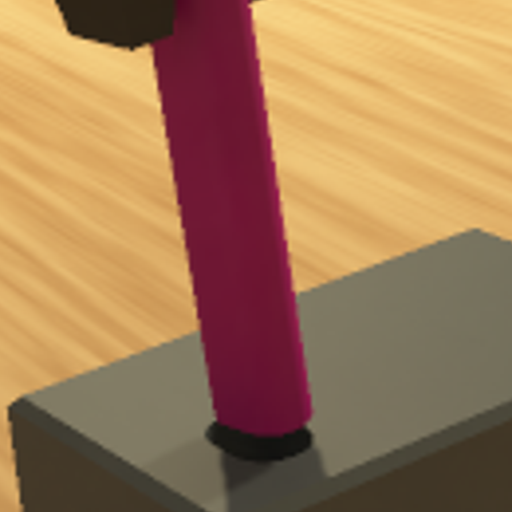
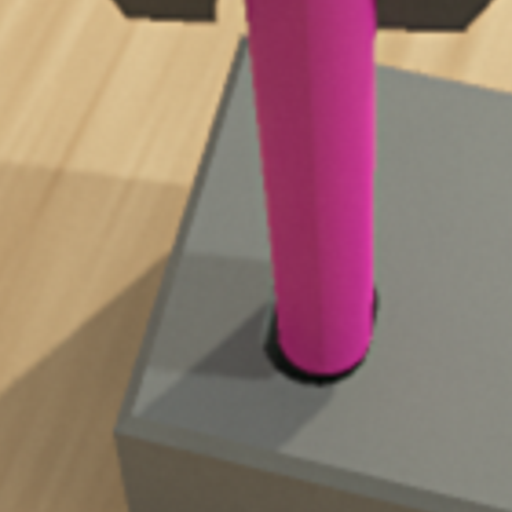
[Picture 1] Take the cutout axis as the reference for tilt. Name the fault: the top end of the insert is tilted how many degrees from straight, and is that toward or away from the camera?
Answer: 2 degrees toward the camera
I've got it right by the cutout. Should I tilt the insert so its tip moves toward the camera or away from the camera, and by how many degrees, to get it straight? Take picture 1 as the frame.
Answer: Tip toward the camera, 2°
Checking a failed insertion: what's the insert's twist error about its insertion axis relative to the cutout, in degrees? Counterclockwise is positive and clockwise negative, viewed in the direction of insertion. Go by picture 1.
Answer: 12°
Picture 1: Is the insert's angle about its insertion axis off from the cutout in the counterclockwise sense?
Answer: Yes.
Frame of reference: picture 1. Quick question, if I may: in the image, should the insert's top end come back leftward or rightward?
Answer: It should come back 3° rightward.
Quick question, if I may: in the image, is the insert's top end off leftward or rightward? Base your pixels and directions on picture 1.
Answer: It is off 3° leftward.
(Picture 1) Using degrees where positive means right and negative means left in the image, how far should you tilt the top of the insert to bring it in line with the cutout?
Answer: 3°
